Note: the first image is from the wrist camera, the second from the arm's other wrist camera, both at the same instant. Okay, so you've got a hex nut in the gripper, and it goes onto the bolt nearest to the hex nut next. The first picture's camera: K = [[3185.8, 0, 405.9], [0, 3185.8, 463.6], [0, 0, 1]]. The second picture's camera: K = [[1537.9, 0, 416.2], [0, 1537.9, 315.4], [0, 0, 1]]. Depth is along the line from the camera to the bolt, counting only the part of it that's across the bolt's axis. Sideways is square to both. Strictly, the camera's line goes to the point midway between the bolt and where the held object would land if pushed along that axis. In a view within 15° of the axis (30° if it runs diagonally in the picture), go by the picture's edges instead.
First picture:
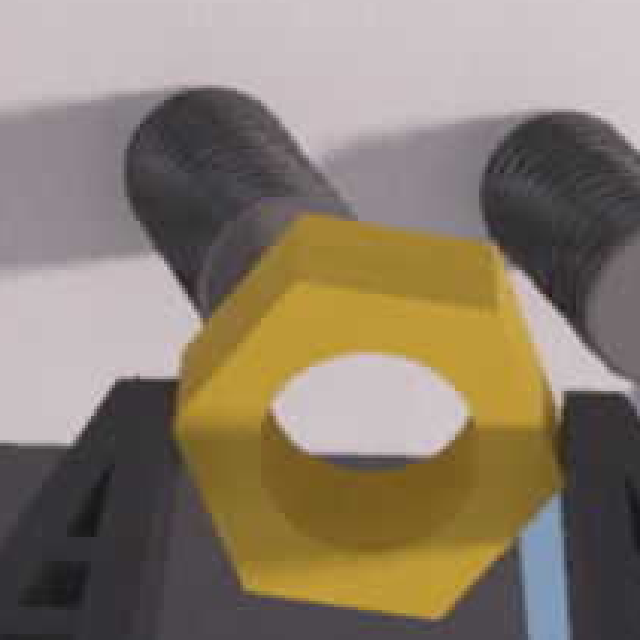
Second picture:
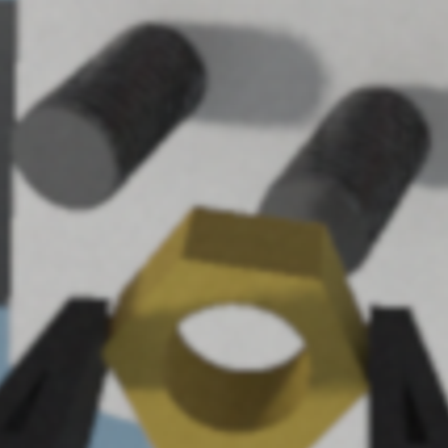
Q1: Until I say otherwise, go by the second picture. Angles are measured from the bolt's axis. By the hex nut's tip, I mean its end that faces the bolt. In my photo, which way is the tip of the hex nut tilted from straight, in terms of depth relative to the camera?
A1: Away from the camera

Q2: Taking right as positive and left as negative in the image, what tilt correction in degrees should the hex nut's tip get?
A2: 13.2°

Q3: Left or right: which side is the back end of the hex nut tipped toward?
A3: Right

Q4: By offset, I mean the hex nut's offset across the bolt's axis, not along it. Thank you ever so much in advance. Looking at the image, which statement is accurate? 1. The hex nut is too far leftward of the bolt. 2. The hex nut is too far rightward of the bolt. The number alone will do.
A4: 1

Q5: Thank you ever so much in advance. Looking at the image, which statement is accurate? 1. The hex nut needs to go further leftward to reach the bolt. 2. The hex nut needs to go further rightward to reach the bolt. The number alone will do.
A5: 2

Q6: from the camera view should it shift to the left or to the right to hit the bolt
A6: to the right
